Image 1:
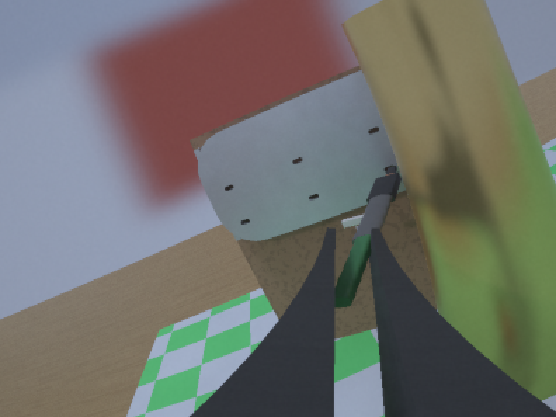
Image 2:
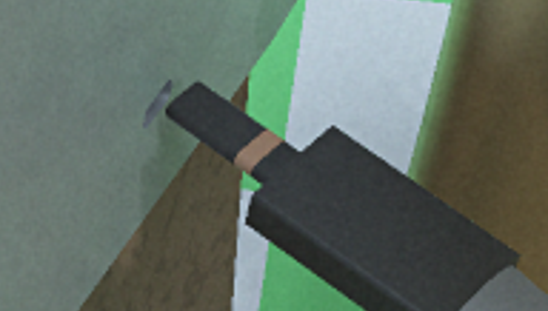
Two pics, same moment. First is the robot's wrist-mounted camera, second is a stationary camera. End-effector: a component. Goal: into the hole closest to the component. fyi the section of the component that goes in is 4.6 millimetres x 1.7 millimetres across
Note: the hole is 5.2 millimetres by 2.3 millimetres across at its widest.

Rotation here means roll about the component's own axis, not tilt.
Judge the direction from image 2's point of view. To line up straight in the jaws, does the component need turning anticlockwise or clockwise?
Clockwise
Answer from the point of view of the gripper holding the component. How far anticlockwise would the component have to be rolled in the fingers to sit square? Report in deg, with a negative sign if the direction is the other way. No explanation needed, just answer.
-26
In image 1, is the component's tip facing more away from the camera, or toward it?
Away
